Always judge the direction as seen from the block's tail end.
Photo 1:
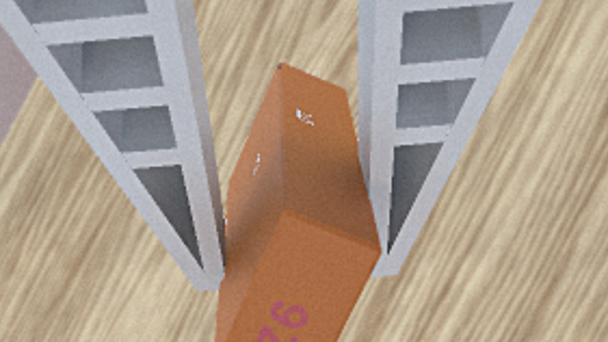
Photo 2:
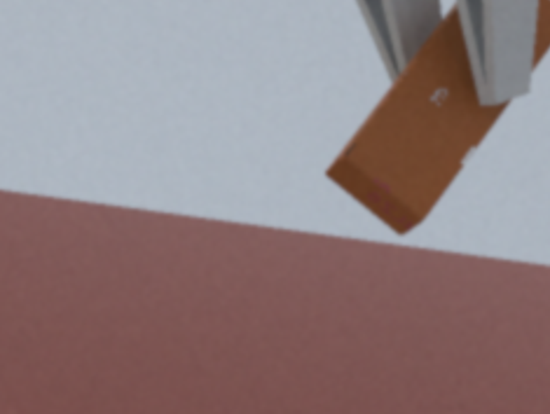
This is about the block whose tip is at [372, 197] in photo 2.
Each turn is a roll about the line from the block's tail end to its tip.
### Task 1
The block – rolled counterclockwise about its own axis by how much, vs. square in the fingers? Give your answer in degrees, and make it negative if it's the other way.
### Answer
-27
